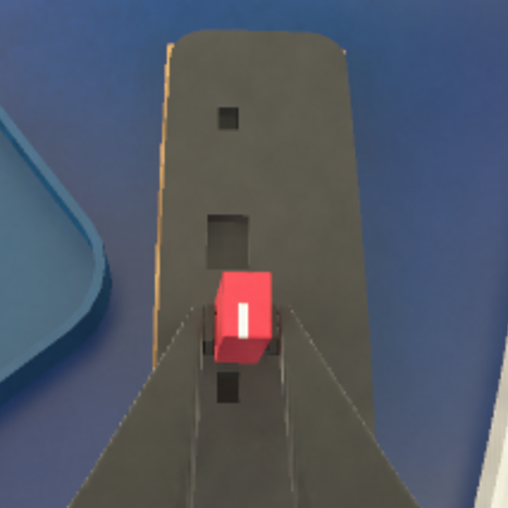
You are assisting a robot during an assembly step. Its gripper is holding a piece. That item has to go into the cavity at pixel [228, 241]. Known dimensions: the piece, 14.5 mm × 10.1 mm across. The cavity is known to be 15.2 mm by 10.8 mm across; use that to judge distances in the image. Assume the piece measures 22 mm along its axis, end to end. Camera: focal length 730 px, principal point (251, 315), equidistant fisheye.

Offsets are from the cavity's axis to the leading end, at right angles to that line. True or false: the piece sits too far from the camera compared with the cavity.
False
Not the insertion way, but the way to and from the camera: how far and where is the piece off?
25.0 mm too close to the camera
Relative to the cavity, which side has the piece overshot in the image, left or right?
Right
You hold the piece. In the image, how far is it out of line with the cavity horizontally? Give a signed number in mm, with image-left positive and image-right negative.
-3.4 mm
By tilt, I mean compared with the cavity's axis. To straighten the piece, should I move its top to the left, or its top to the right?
Top to the left
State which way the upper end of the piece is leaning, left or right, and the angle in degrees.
Right, 5 degrees
